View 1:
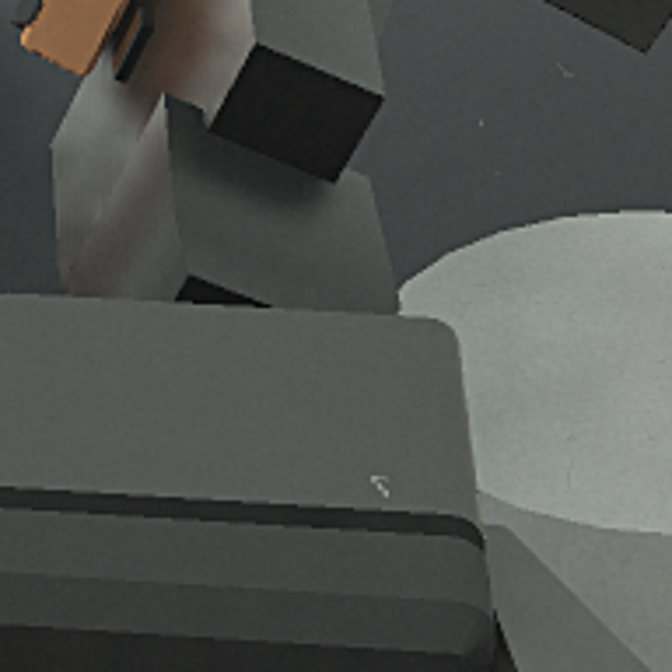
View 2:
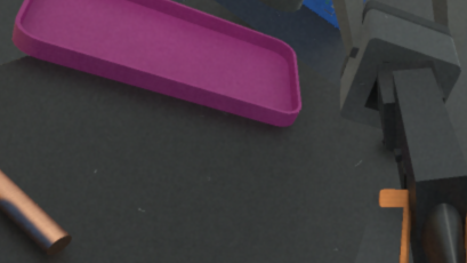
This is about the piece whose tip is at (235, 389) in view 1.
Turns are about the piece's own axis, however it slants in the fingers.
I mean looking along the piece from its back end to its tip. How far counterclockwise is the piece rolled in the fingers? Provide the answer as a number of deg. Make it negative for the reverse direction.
-0.5
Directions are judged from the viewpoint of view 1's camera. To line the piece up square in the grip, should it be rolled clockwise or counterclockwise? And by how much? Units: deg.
0.5° clockwise
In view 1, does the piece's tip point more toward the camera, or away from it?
Toward
